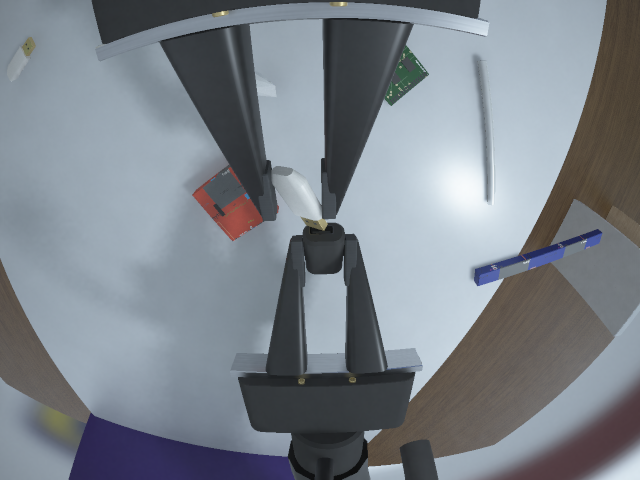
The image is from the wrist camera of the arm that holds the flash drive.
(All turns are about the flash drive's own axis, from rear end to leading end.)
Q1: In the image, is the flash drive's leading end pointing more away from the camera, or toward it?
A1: Away

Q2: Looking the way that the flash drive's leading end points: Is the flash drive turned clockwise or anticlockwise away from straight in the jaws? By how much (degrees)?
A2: 30.8° clockwise

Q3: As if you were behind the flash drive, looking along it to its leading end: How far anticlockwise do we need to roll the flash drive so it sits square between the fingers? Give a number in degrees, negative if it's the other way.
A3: 30.8
